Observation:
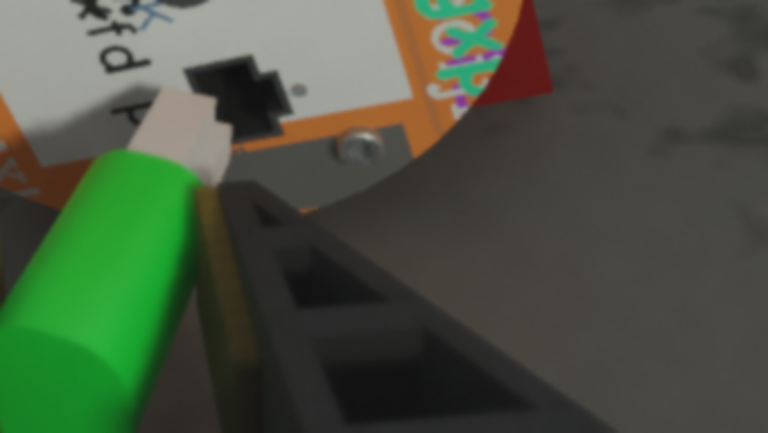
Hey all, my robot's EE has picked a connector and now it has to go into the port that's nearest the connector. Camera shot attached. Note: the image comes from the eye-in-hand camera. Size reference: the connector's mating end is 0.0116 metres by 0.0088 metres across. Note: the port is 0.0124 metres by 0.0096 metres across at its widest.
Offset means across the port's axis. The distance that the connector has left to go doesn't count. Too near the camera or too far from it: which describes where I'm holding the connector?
Too near the camera.
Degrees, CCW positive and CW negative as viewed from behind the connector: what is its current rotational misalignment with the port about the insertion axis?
-20°
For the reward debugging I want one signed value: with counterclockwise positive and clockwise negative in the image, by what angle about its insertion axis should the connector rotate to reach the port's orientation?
20°
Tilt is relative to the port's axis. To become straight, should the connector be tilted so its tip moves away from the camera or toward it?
It should be tilted so its tip moves toward the camera.
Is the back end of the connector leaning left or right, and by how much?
Left, 13°
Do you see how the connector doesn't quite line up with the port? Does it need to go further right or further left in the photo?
It needs to go further right.
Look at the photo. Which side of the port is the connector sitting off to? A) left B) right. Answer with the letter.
A
